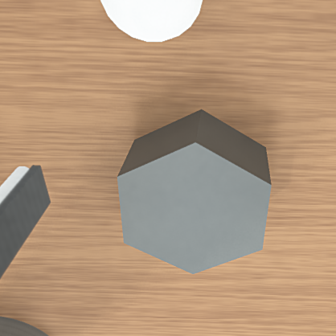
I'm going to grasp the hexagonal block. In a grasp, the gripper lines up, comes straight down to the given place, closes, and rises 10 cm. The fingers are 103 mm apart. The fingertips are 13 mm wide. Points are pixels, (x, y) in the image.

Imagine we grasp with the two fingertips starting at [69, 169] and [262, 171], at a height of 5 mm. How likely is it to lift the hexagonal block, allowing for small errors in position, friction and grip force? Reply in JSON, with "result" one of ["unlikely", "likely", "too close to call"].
{"result": "too close to call"}
